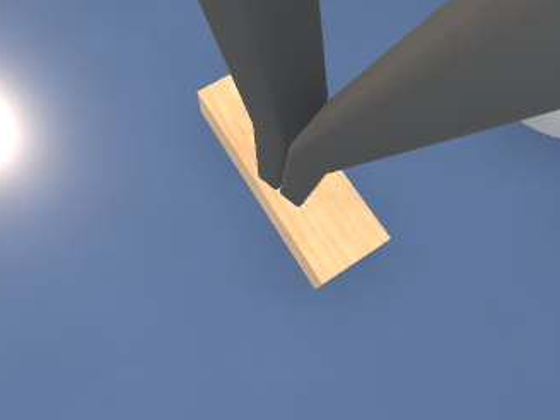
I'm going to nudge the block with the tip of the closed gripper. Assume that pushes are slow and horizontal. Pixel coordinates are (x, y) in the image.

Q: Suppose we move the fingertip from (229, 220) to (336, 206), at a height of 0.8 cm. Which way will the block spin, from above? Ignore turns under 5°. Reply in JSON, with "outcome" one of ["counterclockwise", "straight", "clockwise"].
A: {"outcome": "counterclockwise"}
